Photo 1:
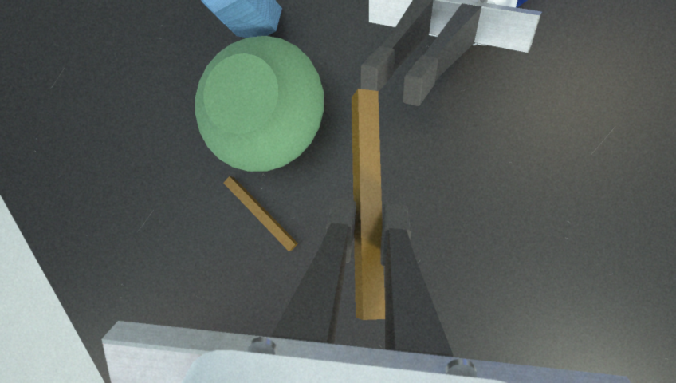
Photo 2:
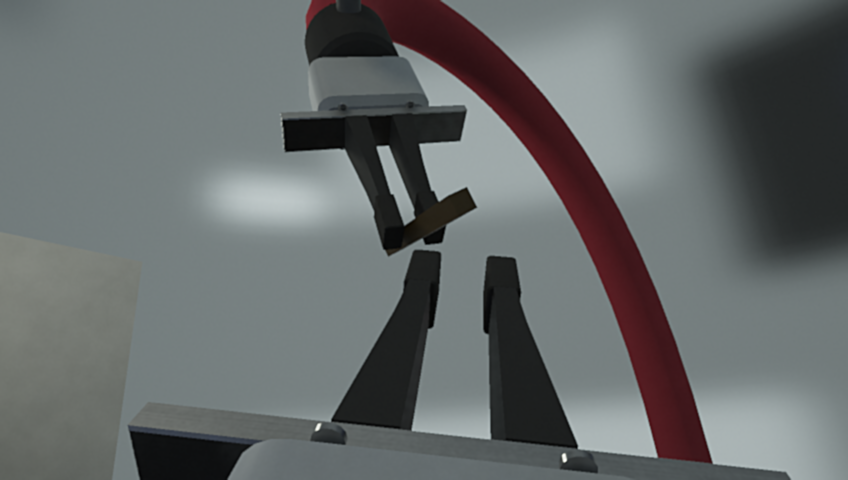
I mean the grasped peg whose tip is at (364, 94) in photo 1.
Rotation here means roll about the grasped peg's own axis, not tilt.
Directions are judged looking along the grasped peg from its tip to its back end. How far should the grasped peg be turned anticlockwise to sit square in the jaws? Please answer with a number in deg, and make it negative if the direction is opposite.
-19.1
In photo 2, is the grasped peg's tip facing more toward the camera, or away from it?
Toward
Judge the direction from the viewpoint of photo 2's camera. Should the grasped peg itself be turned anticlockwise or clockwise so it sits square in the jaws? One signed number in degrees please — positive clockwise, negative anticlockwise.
+19.1
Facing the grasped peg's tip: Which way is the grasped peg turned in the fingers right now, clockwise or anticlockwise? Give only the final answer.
Anticlockwise
